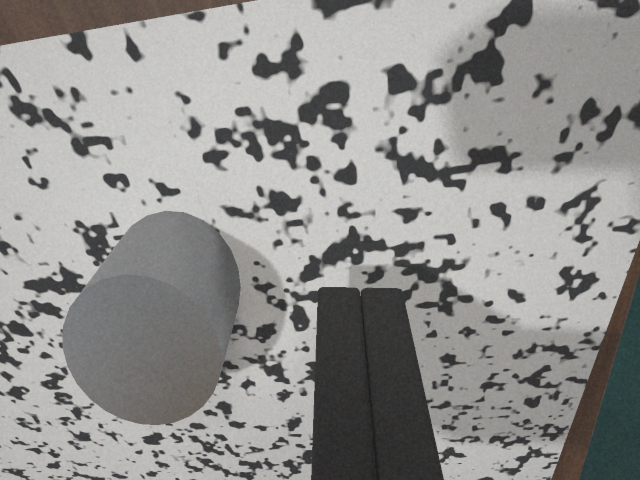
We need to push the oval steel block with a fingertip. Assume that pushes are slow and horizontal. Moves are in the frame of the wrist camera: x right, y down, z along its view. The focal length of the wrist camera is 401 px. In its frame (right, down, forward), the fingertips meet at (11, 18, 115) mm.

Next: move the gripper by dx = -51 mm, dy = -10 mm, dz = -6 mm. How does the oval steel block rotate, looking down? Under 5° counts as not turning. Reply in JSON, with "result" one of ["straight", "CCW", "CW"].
{"result": "CCW"}

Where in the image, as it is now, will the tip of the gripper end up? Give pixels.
(173, 269)

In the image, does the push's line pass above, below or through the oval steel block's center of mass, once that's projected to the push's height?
Above it
